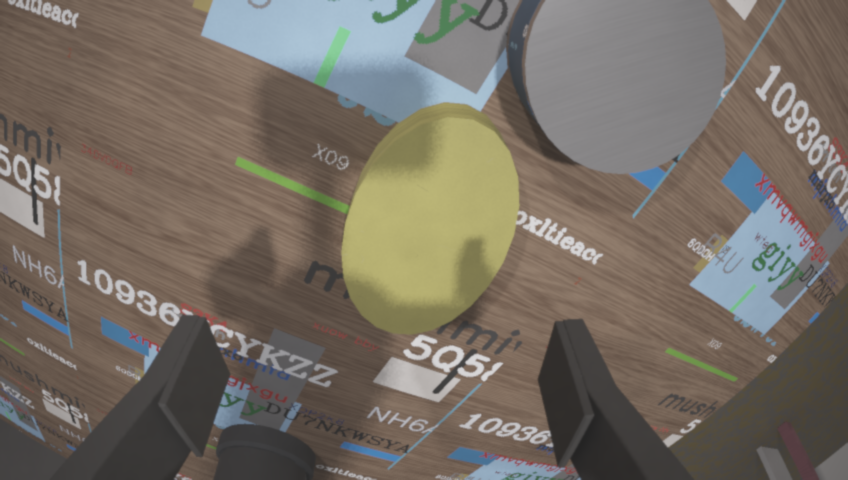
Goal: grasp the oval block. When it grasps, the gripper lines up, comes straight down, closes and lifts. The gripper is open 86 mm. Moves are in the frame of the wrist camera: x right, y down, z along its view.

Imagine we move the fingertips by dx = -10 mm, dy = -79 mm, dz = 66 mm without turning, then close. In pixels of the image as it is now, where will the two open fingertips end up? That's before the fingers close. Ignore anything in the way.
(270, 121) and (474, 118)

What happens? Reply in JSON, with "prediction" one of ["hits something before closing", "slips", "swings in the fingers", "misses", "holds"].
{"prediction": "hits something before closing"}
